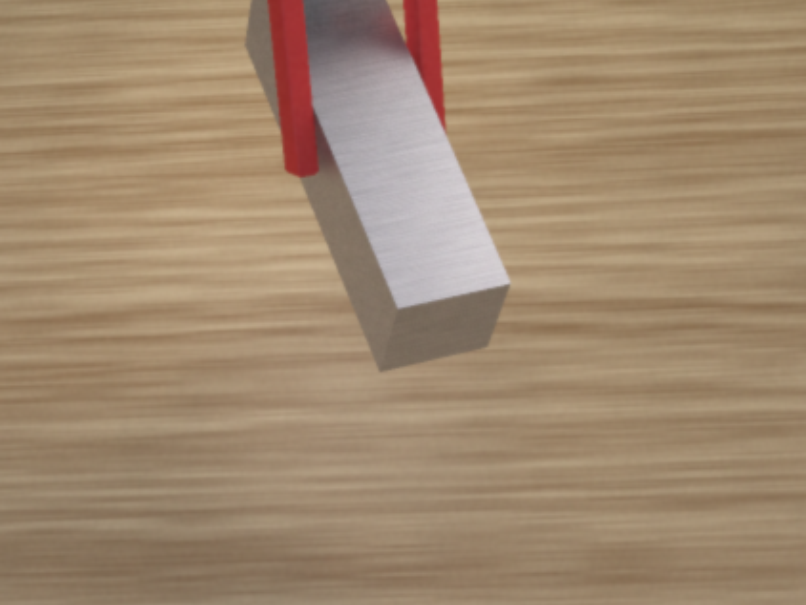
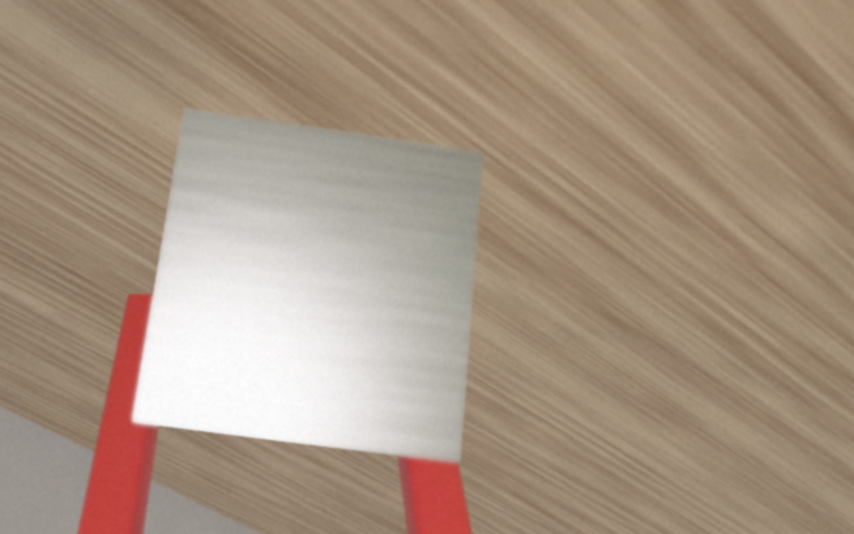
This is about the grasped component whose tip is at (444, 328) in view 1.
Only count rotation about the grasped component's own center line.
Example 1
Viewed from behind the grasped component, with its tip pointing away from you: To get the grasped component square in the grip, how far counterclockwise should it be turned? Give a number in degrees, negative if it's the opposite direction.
7

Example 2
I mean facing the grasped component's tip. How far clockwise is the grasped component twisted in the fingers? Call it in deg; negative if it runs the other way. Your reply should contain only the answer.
-7

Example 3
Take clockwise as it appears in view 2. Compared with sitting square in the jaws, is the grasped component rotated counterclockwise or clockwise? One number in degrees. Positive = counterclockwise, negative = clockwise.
-7
